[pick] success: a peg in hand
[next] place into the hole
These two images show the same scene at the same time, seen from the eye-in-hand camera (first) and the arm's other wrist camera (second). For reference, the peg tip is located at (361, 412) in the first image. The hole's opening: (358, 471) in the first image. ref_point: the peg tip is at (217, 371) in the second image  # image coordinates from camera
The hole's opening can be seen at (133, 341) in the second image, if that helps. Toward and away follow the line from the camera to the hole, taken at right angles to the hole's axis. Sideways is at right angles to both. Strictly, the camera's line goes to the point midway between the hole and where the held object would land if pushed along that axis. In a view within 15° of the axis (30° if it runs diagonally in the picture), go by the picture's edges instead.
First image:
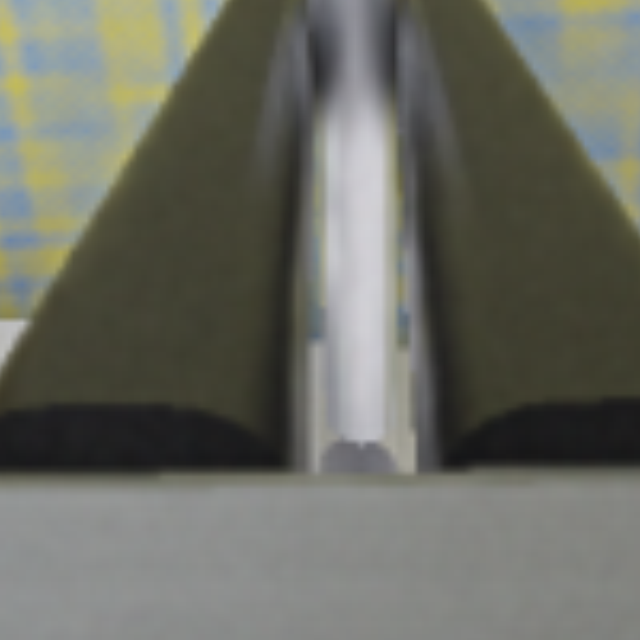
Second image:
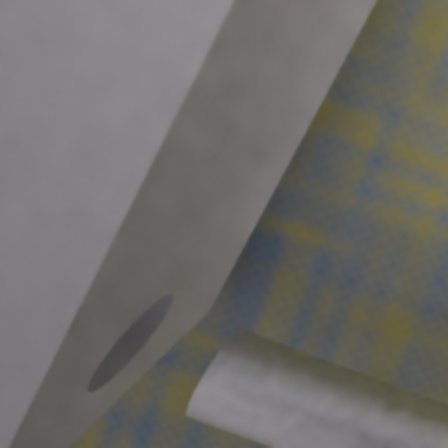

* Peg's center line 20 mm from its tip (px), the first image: (357, 214)
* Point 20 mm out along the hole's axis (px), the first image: (385, 284)
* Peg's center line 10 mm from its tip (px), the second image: (345, 418)
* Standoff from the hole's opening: 6 mm
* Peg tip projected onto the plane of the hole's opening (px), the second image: (140, 333)
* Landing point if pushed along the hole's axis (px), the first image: (353, 467)
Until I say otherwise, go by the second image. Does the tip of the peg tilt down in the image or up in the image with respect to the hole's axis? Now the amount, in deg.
4.6° down
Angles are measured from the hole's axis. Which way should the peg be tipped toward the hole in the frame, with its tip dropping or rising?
rising
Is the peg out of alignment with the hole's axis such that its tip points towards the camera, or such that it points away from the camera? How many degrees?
4.9° away
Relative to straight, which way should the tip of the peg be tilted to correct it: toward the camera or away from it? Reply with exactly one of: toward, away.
toward
